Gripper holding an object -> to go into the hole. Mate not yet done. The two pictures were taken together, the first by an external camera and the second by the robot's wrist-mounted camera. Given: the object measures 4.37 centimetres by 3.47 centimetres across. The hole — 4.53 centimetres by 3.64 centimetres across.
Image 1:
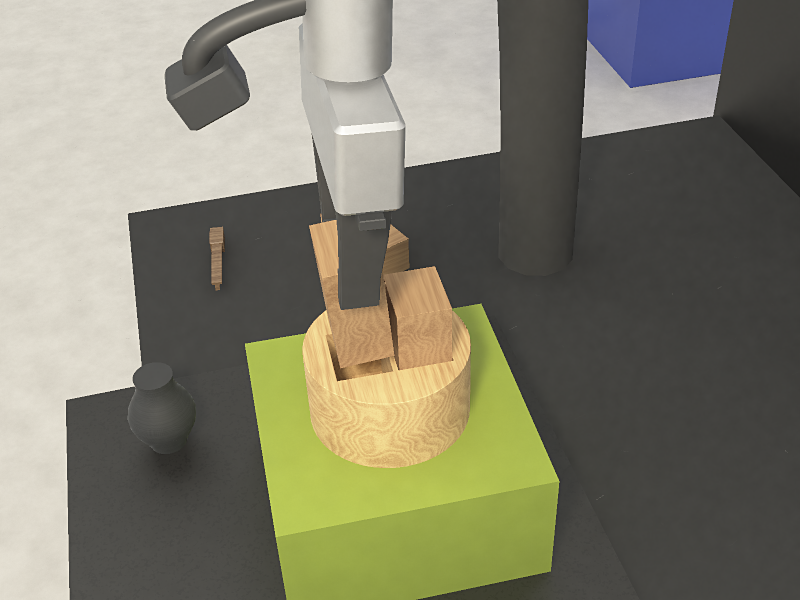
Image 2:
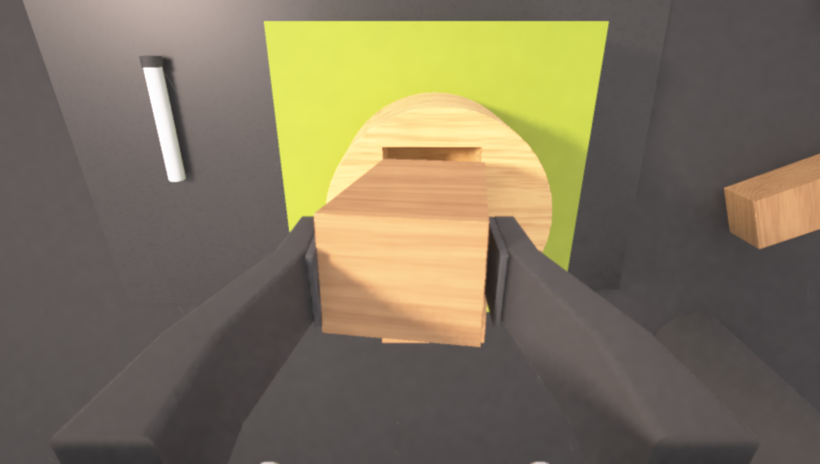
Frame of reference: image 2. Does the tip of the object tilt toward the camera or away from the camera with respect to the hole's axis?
away
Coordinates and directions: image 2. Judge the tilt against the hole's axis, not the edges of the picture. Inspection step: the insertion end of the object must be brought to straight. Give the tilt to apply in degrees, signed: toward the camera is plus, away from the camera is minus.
6°
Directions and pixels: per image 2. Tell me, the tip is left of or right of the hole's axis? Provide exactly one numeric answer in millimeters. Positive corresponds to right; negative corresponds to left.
-0.4
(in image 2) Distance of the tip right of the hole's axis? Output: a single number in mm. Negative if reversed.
-0.4
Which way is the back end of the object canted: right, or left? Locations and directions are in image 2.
It's canted left.
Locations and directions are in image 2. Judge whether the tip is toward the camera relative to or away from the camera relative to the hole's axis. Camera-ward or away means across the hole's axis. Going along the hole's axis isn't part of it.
away
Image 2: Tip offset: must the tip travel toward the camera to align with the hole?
yes
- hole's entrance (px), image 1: (358, 352)
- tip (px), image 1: (360, 336)
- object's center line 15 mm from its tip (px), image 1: (357, 321)
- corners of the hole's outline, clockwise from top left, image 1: (325, 335), (379, 325), (393, 371), (336, 381)
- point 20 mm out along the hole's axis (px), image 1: (356, 329)
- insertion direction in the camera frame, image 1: [0.03, 0.77, 0.64]
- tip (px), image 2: (432, 199)
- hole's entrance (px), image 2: (431, 185)
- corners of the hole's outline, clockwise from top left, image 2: (382, 146), (482, 146), (477, 221), (384, 221)
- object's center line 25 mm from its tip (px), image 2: (425, 215)
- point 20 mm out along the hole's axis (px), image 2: (433, 199)
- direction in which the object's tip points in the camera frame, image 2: [0.15, -0.32, 0.94]
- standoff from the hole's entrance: 14.2 mm
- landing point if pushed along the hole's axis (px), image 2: (431, 189)
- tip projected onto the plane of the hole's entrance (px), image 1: (361, 352)
